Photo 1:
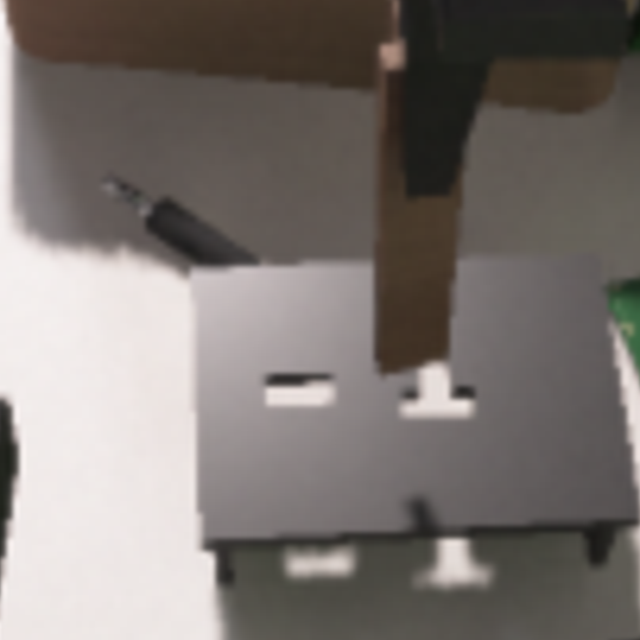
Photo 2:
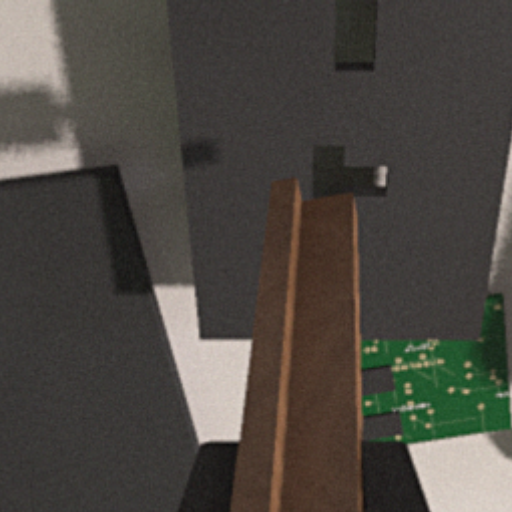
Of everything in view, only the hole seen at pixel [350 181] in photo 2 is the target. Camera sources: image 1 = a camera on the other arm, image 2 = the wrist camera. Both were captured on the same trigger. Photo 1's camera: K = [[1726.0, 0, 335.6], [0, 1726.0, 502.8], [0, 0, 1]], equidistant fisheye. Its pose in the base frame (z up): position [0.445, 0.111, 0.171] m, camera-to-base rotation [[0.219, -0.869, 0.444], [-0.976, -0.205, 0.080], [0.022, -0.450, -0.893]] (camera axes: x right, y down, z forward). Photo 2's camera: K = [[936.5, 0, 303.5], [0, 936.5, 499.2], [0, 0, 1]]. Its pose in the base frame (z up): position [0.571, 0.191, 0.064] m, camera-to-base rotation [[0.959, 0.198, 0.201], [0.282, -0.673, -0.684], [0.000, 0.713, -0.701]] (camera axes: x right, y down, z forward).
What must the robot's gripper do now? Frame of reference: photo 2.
Tilt the held piece's tail end 2° away from the viewer, pivoting on its tip. Roll it 11° clockwise, as seen from its tail end. Shift the held piece 5 mm to the right and 8 mm away from the viewer. Then guide it straight in.
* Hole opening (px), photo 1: (436, 383)
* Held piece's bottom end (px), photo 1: (404, 340)
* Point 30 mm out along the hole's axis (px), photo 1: (450, 286)
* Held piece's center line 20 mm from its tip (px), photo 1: (407, 272)
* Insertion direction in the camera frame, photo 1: [-0.02, 0.45, 0.89]
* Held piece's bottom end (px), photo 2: (317, 211)
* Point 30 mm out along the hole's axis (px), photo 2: (357, 279)
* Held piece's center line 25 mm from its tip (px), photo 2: (313, 303)
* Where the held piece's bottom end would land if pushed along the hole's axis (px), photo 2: (315, 137)
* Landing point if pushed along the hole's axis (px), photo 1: (396, 414)
